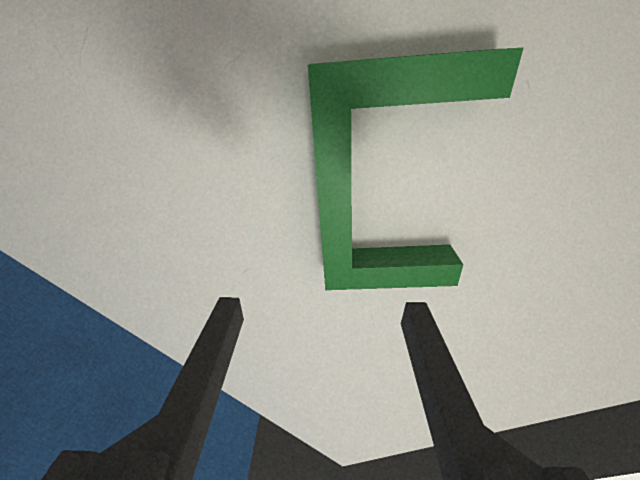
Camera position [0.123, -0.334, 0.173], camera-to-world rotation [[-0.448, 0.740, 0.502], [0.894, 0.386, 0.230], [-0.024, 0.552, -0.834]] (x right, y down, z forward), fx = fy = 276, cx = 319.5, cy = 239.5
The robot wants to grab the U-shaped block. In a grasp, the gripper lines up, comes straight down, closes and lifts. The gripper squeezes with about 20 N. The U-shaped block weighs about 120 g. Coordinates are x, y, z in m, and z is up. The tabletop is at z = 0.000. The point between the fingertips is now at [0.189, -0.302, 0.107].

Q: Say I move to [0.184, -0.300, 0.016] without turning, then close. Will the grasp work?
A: Yes.

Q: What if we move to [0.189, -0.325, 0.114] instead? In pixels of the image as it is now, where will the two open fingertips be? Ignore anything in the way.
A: [164, 303] and [346, 307]

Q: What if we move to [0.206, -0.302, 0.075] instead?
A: [248, 279] and [367, 282]

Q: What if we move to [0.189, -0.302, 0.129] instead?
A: [221, 369] and [421, 375]

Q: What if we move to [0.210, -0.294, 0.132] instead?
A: [222, 419] and [400, 425]
